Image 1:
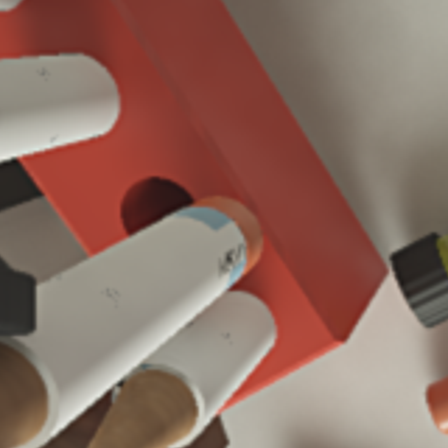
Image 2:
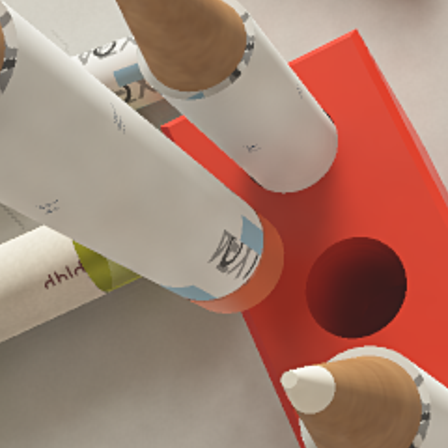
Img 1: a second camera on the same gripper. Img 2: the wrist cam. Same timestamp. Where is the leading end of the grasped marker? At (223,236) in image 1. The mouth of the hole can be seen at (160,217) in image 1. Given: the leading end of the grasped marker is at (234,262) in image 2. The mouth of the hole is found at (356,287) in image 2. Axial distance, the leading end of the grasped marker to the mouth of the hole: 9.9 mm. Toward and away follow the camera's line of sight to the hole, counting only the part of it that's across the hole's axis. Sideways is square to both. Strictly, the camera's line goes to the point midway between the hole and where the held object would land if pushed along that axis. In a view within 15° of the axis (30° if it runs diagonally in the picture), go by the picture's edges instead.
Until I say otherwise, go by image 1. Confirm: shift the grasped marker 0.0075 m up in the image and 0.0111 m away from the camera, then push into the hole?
Yes. It's already straight, so go ahead.
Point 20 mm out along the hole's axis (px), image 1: (114,240)
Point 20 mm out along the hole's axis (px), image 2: (320,256)
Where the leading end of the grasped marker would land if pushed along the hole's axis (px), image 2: (256,277)
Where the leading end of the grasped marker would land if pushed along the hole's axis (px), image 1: (240,224)

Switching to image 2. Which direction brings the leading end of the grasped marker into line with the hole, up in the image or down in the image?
Down

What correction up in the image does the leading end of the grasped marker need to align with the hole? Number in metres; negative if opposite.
-0.0013
